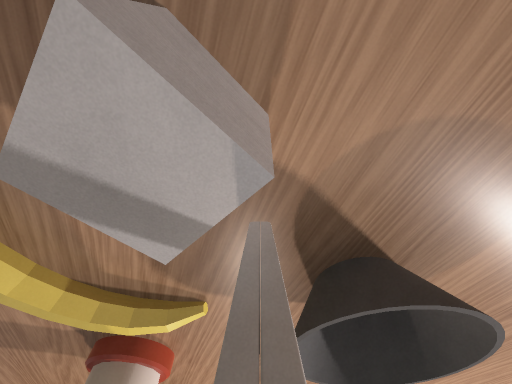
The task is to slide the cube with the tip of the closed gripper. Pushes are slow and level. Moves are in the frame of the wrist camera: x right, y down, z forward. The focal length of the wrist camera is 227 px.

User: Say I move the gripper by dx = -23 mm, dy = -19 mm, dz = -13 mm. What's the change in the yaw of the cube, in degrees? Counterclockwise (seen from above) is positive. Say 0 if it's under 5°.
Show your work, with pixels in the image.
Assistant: The push goes from (260, 228) to (196, 181).
In the image, it goes mostly left.
The center of mass is at (166, 137). Projected to the push's height, it's at (155, 150).
The push's line passes through the center of mass.
Pushing left, through the center of mass, slides it with almost no turn.
Answer: 0

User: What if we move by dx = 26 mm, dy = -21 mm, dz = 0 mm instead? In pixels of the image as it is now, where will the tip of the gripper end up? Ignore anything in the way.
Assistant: (322, 177)

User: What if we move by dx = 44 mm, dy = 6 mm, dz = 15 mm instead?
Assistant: (351, 235)

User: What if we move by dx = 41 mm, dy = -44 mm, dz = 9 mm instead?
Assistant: (350, 128)
